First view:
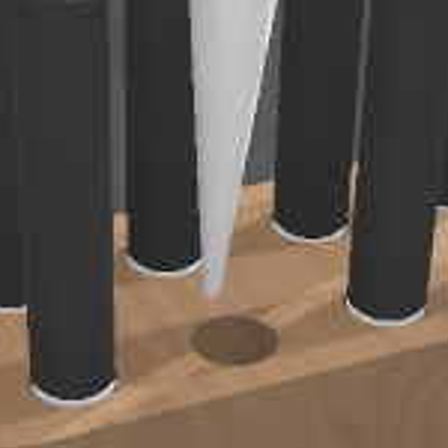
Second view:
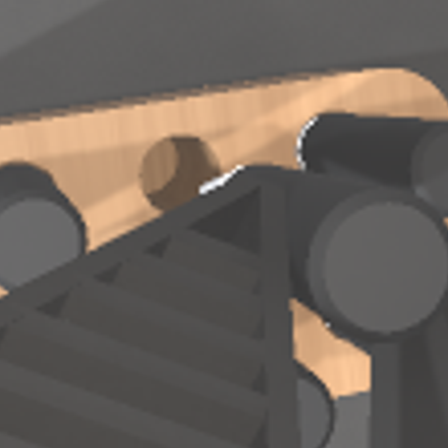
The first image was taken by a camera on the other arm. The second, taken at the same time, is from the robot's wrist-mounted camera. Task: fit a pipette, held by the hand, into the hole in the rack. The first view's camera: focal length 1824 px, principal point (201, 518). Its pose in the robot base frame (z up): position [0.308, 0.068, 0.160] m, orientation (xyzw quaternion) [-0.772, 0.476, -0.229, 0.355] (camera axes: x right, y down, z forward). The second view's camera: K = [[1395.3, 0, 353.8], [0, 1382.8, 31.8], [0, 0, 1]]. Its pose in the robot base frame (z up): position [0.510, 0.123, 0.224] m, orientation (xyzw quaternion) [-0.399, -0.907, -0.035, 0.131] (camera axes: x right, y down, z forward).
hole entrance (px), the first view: (234, 340)
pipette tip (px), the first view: (211, 292)
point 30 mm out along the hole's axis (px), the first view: (240, 146)
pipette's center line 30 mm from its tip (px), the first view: (225, 93)
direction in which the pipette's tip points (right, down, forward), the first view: [-0.06, 0.76, 0.65]
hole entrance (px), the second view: (180, 175)
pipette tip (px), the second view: (207, 191)
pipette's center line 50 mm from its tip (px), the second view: (264, 215)
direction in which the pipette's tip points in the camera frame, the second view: [-0.23, 0.06, 0.97]
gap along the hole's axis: 7 mm
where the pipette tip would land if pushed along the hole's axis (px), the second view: (199, 188)
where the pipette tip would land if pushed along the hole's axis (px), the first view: (210, 335)

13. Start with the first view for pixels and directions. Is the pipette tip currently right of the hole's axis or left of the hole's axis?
left

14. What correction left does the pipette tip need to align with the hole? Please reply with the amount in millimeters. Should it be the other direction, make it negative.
-3

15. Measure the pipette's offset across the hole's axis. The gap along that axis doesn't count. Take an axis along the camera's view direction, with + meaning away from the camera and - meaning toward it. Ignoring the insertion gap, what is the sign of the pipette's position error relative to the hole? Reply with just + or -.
+

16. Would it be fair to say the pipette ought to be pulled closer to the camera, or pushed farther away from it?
pulled
